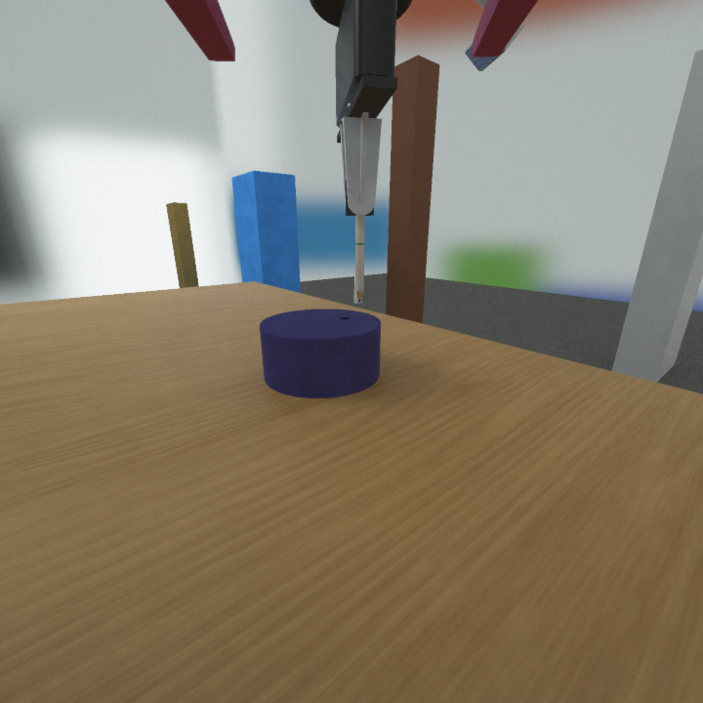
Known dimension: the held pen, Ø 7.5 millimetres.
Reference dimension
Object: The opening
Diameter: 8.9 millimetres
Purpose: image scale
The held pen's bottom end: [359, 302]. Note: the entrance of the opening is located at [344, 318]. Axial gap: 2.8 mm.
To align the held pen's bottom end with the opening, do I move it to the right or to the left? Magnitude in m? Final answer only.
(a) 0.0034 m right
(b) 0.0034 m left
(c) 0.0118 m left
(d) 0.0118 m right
c
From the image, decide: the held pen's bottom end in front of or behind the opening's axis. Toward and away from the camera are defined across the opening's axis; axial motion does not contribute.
behind
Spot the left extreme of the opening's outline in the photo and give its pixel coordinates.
[339, 318]
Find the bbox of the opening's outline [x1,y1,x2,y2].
[339, 316, 350, 319]
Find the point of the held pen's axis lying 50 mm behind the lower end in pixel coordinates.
[360, 242]
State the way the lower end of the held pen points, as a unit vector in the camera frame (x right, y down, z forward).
[0.00, 0.95, 0.32]
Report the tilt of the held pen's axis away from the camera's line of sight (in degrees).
79°
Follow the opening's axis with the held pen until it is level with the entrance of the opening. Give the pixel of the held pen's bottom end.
[359, 305]
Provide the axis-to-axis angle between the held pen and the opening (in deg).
0°
